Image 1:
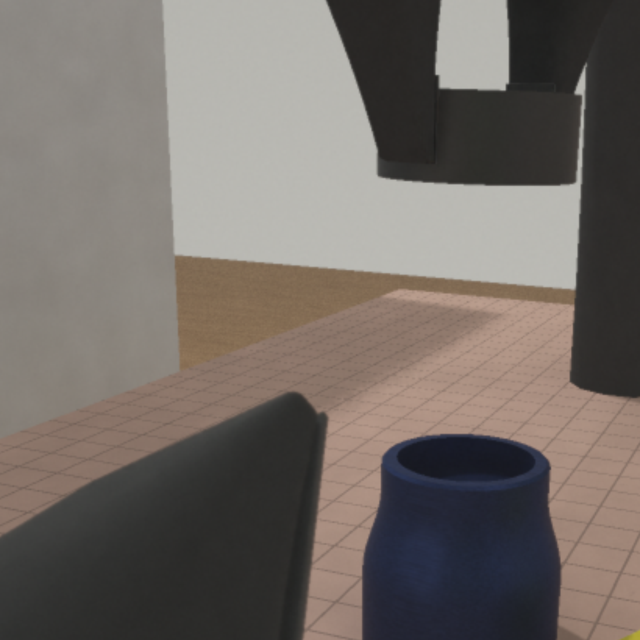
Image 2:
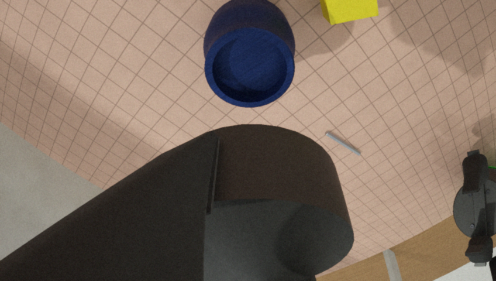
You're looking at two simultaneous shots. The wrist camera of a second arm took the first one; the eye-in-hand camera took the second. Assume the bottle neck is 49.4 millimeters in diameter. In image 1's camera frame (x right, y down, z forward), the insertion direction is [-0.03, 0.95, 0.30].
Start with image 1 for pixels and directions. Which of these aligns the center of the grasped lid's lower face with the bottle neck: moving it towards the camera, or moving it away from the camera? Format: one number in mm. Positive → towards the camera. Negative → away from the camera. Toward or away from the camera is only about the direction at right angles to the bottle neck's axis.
0

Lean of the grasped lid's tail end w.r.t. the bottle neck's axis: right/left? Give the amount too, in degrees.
right, 0.2°
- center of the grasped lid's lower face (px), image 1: (476, 178)
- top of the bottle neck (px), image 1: (466, 458)
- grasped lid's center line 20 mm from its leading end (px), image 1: (479, 100)
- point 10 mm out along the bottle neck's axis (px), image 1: (467, 425)
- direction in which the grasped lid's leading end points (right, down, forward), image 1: [-0.03, 0.95, 0.30]
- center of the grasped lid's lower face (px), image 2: (251, 191)
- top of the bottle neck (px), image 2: (249, 71)
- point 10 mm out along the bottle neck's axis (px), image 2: (249, 80)
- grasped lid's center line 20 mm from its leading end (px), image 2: (251, 250)
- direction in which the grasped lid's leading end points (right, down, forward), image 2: [0.00, -0.67, 0.75]
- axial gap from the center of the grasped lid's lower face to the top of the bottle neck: 79 mm
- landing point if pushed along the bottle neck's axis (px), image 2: (249, 71)
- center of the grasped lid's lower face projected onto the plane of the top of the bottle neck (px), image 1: (465, 458)
